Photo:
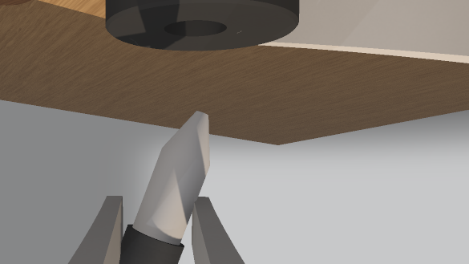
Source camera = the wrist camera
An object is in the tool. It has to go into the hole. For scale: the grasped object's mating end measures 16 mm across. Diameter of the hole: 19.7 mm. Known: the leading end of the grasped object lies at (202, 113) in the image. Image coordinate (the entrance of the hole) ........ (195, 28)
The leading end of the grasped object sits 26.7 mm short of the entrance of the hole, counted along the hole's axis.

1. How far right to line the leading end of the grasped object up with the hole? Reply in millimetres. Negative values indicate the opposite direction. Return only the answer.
-2.5
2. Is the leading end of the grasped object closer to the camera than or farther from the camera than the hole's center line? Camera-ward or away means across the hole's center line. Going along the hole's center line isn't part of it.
Closer
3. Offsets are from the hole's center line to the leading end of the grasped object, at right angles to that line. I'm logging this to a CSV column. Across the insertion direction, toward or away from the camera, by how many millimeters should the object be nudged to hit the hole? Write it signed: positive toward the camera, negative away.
-3.7
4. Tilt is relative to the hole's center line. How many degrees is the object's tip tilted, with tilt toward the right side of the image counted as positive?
20°
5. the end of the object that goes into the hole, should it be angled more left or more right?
left
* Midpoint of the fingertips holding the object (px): (157, 218)
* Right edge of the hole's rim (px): (226, 28)
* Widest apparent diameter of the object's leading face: 13 px
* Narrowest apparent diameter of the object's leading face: 2 px
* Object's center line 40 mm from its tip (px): (156, 233)
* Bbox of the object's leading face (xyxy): [196, 110, 208, 115]
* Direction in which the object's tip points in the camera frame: [0.35, -0.93, -0.07]
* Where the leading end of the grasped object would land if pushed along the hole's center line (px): (203, 25)
